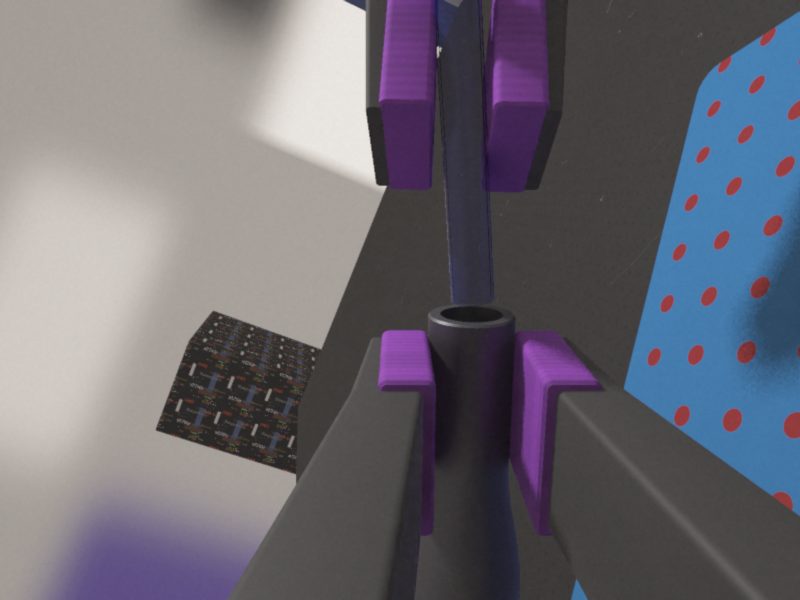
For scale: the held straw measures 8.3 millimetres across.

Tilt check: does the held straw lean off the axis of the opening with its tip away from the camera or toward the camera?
Away

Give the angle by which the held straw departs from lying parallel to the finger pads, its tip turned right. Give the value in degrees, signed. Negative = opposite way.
6

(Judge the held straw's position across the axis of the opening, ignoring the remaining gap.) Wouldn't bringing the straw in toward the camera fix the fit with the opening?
Yes

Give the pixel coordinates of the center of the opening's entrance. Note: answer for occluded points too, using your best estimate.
[471, 314]

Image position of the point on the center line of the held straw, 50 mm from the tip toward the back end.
[458, 20]

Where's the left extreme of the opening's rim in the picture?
[440, 313]

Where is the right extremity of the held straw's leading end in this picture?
[494, 299]

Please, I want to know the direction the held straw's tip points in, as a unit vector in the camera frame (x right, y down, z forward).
[0.08, 0.96, 0.27]

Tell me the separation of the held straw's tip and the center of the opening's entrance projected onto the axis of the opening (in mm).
2 mm

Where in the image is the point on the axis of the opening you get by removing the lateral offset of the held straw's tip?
[471, 304]

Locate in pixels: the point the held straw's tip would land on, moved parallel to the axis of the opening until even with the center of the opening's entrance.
[472, 309]

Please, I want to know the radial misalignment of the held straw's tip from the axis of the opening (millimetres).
4 mm
